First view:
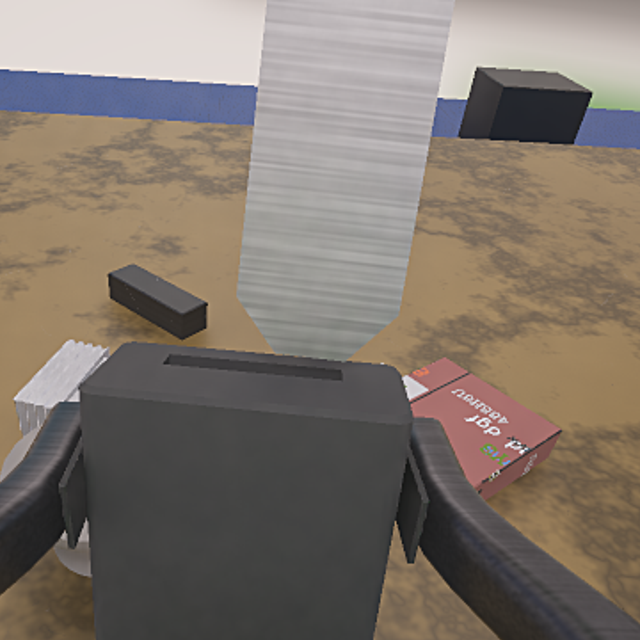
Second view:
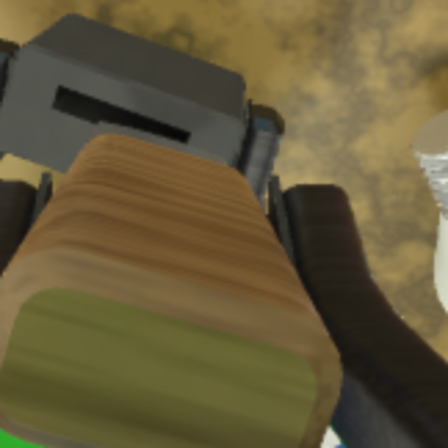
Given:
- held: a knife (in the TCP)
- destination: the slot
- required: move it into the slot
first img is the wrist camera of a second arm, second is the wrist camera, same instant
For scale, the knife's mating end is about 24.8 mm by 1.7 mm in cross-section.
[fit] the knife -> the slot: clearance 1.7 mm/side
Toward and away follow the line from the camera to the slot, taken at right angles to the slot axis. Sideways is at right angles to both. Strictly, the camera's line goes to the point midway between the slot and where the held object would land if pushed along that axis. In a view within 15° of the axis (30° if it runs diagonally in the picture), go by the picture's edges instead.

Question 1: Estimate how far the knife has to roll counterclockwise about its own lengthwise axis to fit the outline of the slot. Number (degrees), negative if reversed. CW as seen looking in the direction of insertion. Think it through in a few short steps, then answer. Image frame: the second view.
Across its tip, its midline runs from (134, 130) to (187, 146)
Matched to the slot, that would run from (135, 129) to (187, 148)
So it's rolled about 3° counterclockwise
Final answer: -3

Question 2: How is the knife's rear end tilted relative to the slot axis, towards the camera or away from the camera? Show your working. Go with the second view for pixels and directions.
Tip at (161, 138)
50 mm back along its center line: (160, 178)
If it were straight, that would be at (131, 221)
The difference has a component of 50.0 px towards the camera
At about 6.27 px/mm, that's 50.0 / 6.27 = 8.0 mm
Its rear end leans asin(8.0 / 50) = 9° that way, so its tip points away from the camera
Final answer: Towards

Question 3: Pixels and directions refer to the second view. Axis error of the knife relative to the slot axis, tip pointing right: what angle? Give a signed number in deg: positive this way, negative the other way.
-1

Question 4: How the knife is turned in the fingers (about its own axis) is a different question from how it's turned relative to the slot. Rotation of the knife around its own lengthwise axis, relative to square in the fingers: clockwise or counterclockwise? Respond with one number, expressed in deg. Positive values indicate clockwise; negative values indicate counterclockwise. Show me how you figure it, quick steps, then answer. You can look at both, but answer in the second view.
Across its tip, its midline runs from (134, 130) to (187, 146)
Square in the fingers, that would run from (133, 138) to (188, 139)
So it's rolled about 16° clockwise
Final answer: +16

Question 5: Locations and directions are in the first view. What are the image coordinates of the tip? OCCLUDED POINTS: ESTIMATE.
(309, 357)

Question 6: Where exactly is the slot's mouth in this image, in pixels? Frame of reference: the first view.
(253, 367)

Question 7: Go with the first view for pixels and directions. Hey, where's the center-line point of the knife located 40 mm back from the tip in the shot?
(349, 71)

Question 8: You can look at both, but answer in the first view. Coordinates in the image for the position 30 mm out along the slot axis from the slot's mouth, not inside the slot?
(265, 162)

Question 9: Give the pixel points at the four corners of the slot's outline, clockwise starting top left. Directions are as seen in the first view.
(170, 354), (341, 369), (342, 380), (162, 364)

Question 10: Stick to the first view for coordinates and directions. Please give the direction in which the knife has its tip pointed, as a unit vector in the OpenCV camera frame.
[-0.11, 0.95, 0.29]

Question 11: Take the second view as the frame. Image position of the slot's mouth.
(121, 120)

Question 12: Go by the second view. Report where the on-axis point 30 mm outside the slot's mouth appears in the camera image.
(98, 161)

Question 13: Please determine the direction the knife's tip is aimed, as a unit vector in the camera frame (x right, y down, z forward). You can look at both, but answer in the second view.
[-0.02, -0.21, 0.98]

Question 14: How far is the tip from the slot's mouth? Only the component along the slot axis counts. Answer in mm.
2.5 mm

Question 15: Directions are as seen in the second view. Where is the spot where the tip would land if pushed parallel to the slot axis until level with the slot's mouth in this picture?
(162, 135)

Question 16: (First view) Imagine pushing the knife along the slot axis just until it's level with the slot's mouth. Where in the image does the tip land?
(308, 372)
